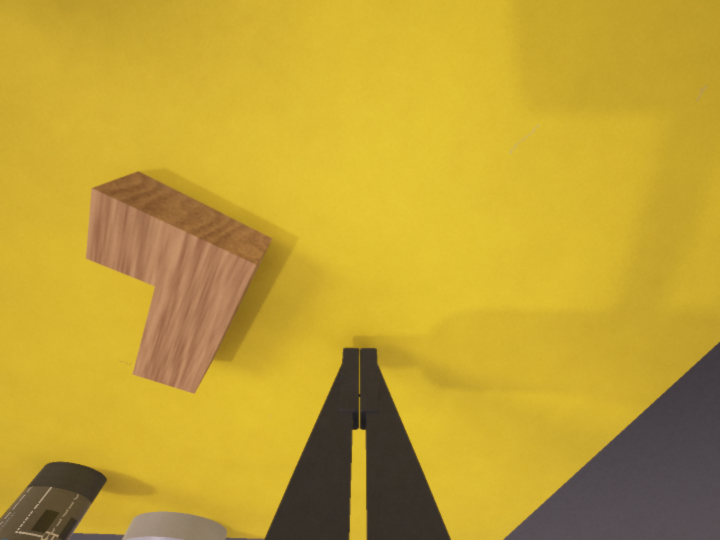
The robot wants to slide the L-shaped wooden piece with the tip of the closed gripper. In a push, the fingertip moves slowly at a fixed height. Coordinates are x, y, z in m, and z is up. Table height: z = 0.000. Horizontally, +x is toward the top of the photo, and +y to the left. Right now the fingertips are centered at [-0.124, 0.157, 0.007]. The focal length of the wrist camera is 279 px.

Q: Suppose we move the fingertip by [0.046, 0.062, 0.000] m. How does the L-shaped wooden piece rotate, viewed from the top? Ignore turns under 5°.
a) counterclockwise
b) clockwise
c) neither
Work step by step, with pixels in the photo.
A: The push goes from [359, 357] to [193, 272].
In the photo, it goes mostly left.
The center of mass is at [188, 296]. Projected to the push's height, it's at [191, 293].
The push's line passes above the center of mass.
Pushing left, above the center of mass, turns it counterclockwise.
Answer: a
